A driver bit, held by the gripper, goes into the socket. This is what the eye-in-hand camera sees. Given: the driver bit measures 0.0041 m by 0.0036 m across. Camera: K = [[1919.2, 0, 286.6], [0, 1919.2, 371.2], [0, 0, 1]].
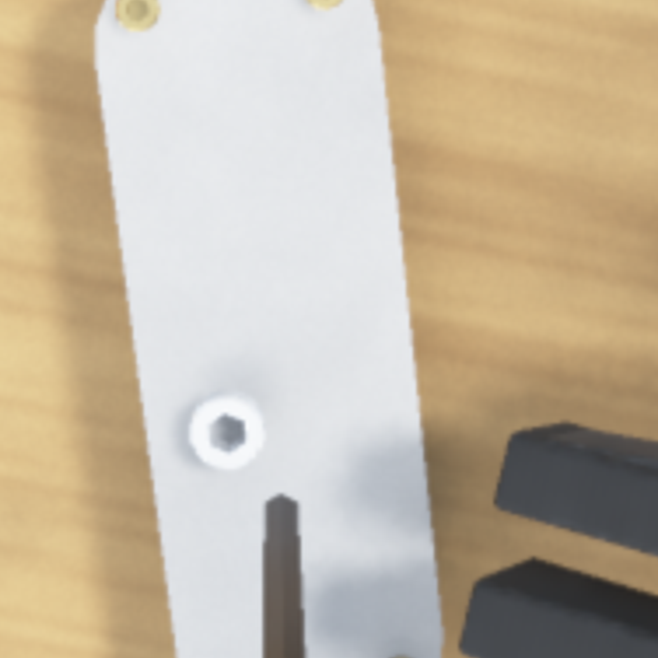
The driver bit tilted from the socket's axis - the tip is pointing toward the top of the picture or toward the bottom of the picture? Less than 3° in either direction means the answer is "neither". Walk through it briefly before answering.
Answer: Tip at (281, 511)
30 mm back along its center line: (283, 617)
If it were straight, that would be at (280, 605)
The difference has a component of 11.3 px toward the bottom of the picture
At about 10.82 px/mm, that's 11.3 / 10.82 = 1.0 mm
Its tail end leans asin(1.0 / 30) = 2° that way, so its tip points toward the top of the picture
So: neither
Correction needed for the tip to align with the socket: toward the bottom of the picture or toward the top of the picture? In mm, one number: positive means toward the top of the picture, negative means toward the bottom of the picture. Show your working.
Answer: Tip at (281, 511), socket at (227, 433)
Gap along the axis ≈ 23.9 mm
Pushed straight in, it lands at (281, 453)
Its miss has a component of 20.2 px toward the bottom of the picture
Scale that way ≈ 8.42 px/mm
Offset = 20.2 / 8.42 = 2.4 mm
So: +2.4
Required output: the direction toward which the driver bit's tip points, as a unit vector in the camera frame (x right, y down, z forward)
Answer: [-0.01, -0.24, 0.97]
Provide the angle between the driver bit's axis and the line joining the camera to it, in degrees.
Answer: 18°
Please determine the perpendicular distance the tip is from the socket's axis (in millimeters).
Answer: 6.7 mm
